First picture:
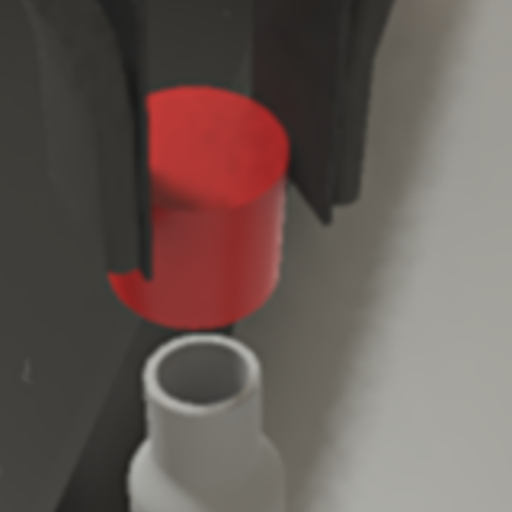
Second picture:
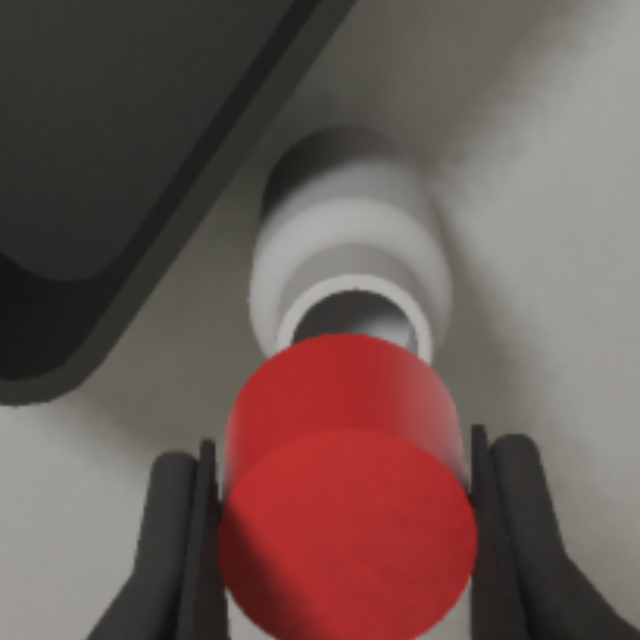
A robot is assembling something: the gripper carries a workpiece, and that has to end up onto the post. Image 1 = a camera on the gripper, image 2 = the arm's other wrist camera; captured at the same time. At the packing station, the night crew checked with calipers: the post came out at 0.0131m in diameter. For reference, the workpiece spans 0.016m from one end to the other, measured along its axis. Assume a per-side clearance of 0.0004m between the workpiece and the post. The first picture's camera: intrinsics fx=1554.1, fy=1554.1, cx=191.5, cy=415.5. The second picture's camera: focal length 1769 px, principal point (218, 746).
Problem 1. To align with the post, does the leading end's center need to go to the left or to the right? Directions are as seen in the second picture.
right
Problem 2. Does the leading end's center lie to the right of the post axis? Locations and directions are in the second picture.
no
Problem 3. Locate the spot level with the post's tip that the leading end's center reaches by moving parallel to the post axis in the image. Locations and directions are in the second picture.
(339, 377)
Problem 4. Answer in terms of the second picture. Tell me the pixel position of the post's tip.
(354, 353)
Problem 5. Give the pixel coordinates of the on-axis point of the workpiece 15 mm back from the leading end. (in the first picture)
(195, 158)
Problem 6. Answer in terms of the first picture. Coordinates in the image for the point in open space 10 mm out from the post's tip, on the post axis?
(199, 305)
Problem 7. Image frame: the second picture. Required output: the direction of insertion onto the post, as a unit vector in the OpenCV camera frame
[0.05, -0.47, 0.88]
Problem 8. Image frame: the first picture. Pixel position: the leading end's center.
(193, 267)
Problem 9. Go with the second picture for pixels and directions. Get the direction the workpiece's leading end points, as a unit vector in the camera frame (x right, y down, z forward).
[0.04, -0.58, 0.82]
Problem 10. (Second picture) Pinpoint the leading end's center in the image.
(342, 442)
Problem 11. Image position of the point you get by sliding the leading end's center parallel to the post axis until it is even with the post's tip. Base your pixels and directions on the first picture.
(199, 386)
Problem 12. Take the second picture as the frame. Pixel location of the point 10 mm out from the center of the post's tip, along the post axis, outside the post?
(356, 388)
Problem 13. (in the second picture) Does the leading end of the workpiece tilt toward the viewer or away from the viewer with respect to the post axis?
toward
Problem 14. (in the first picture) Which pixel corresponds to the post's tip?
(202, 372)
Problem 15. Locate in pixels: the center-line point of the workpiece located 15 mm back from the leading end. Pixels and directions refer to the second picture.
(346, 538)
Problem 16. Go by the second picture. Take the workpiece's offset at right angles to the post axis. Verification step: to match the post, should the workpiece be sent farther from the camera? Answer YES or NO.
NO
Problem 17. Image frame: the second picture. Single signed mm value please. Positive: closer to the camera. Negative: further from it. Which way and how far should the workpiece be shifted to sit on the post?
1.9
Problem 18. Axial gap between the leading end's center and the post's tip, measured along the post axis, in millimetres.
17.2 mm
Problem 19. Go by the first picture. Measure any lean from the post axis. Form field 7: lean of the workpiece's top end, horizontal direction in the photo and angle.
Right, 2.7°
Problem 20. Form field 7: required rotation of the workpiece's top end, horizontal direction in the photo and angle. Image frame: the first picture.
Left, 2.7°
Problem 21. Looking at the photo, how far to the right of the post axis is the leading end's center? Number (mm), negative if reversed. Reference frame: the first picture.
-0.4
